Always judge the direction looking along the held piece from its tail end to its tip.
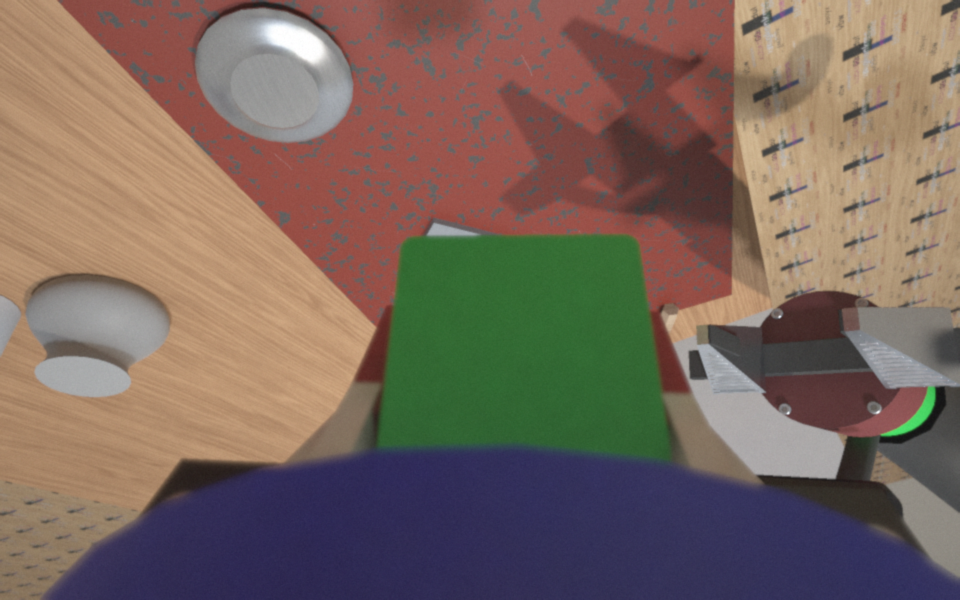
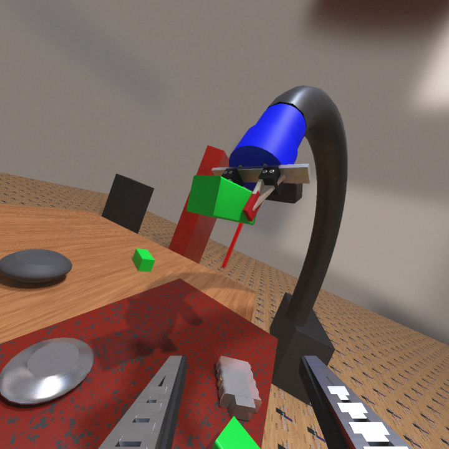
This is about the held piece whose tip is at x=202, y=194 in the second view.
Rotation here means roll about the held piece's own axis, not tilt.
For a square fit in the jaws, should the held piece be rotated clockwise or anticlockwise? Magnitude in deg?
2.0° clockwise
